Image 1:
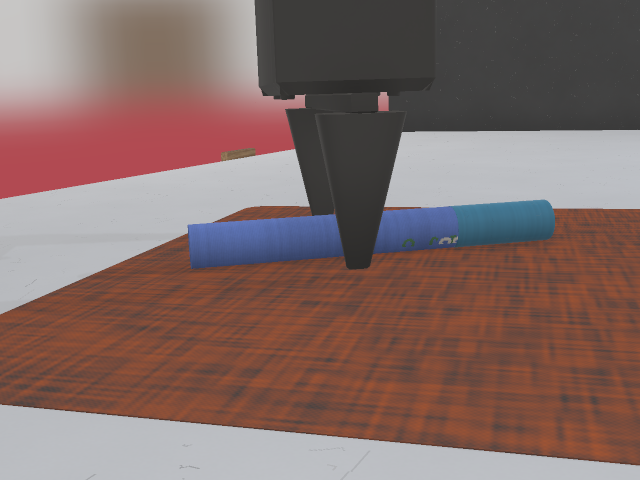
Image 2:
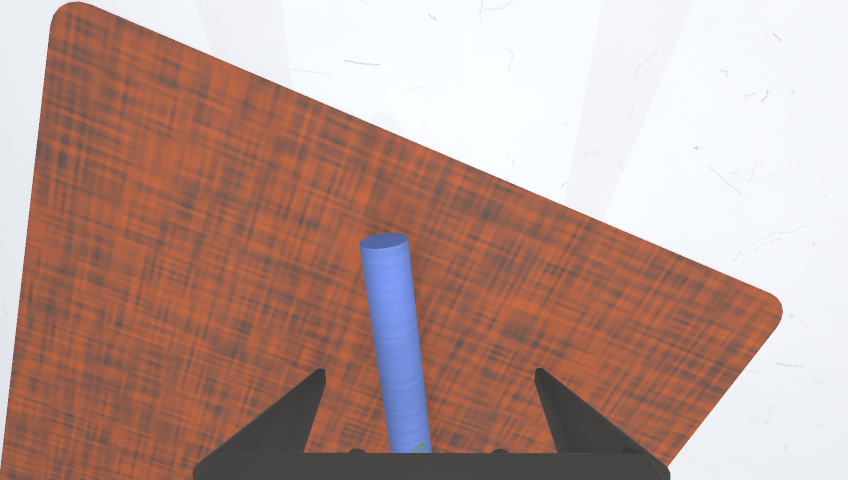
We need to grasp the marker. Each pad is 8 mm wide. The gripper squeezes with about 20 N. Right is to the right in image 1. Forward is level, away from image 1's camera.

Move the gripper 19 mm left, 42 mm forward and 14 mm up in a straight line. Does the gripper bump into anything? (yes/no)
yes
